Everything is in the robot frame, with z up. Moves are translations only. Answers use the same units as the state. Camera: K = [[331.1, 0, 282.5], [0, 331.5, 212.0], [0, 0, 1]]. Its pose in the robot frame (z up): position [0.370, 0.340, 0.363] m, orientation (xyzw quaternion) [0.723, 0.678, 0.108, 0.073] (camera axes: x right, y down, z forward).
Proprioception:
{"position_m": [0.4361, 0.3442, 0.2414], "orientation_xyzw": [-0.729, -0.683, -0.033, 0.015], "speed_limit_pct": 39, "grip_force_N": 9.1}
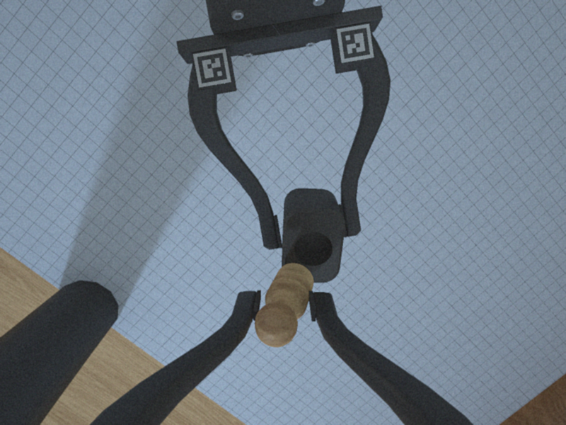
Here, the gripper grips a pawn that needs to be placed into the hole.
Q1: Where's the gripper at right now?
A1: [0.4361, 0.3442, 0.2414]
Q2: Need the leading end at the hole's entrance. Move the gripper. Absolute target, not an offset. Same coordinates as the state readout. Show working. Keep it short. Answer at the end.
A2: Now at [0.4361, 0.3442, 0.2414]
Move by [-0.0124, 0.0093, -0.0040]
x: 0.4361 - 0.0124 = 0.4237
y: 0.3442 + 0.0093 = 0.3535
z: 0.2414 - 0.0040 = 0.2374
Answer: [0.4237, 0.3535, 0.2374]
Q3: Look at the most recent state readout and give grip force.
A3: 9.1 N
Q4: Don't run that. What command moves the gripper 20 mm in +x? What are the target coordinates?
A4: [0.4561, 0.3442, 0.2414]
